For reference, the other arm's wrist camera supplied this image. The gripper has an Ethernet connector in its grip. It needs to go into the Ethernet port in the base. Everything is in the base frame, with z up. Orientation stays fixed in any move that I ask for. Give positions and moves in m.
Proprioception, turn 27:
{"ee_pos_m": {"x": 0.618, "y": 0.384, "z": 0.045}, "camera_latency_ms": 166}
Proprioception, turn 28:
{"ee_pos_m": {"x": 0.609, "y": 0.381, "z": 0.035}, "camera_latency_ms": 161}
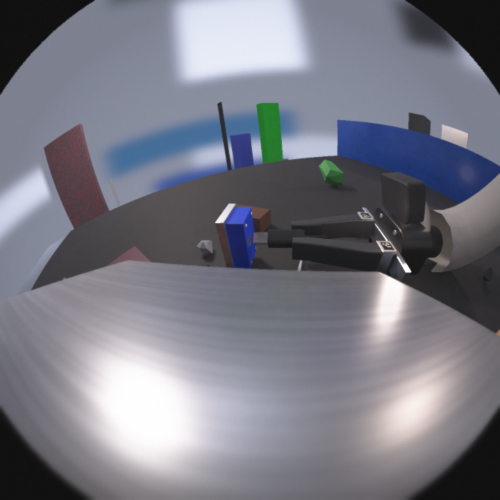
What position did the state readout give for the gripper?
{"x": 0.609, "y": 0.381, "z": 0.035}
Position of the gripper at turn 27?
{"x": 0.618, "y": 0.384, "z": 0.045}
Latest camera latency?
161 ms
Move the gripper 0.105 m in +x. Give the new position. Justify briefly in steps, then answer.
Now at {"x": 0.609, "y": 0.381, "z": 0.035}
Move by {"x": 0.105, "y": 0.000, "z": 0.000}
x: 0.609 + 0.105 = 0.714
y: 0.381 + 0.000 = 0.381
z: 0.035 + 0.000 = 0.035
So: {"x": 0.714, "y": 0.381, "z": 0.035}
